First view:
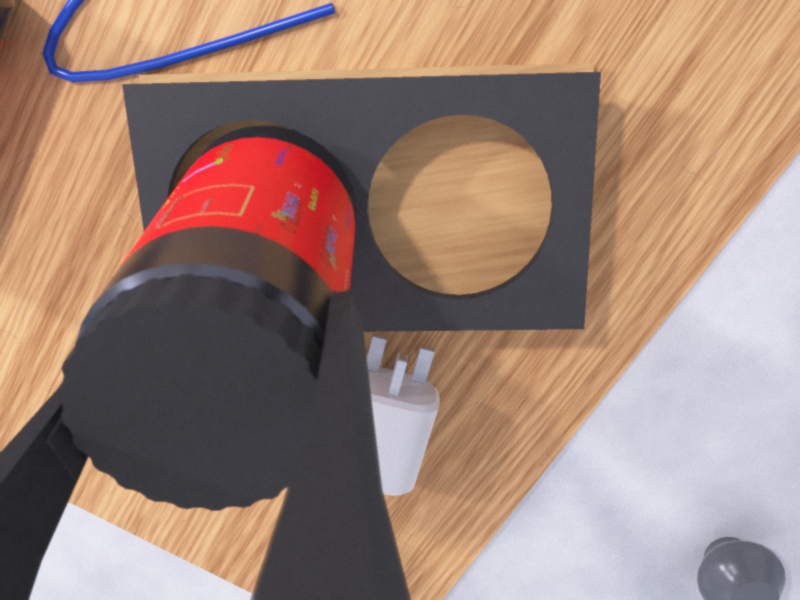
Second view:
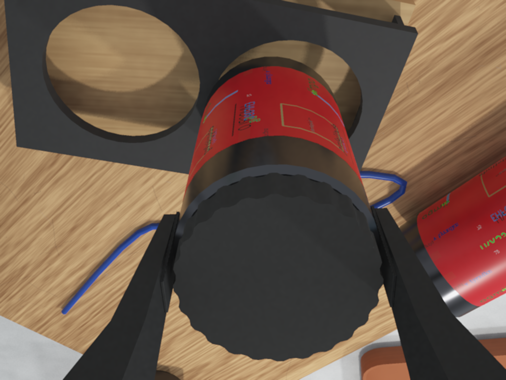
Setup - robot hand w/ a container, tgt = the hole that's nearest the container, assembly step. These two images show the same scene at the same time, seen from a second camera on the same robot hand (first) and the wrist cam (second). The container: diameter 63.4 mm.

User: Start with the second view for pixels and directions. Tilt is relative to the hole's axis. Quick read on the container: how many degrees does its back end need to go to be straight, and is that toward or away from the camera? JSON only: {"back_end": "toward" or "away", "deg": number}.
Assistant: {"back_end": "away", "deg": 12}
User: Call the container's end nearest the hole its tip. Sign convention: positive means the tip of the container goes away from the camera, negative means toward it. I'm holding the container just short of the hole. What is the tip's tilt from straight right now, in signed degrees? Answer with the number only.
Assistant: 12
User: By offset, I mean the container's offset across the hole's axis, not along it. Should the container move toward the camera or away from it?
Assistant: toward
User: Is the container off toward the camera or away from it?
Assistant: away
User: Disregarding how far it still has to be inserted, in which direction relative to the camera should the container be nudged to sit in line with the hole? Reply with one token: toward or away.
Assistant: toward
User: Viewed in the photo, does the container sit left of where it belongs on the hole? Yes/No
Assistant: Yes
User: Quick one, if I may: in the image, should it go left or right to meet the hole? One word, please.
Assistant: right
